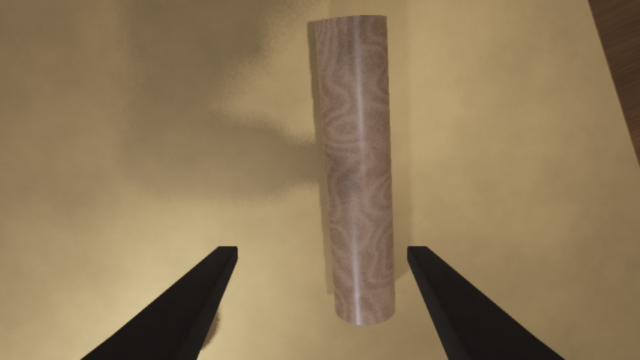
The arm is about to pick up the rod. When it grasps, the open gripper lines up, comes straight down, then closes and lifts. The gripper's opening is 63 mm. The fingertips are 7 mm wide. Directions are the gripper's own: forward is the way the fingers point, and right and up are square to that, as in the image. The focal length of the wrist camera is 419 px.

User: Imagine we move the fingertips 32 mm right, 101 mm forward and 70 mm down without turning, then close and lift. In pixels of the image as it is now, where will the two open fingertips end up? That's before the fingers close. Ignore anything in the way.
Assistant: [323, 287] and [421, 287]

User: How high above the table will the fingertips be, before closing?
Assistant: 19 mm

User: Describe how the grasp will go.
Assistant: It's held firmly, and lifts cleanly.

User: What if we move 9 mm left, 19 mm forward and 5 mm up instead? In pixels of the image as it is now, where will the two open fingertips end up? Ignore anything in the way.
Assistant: [224, 223] and [376, 223]

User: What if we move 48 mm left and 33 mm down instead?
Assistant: [119, 329] and [279, 330]

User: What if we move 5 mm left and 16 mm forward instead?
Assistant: [232, 236] and [386, 236]

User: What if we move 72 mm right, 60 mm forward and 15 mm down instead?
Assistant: [400, 231] and [522, 231]
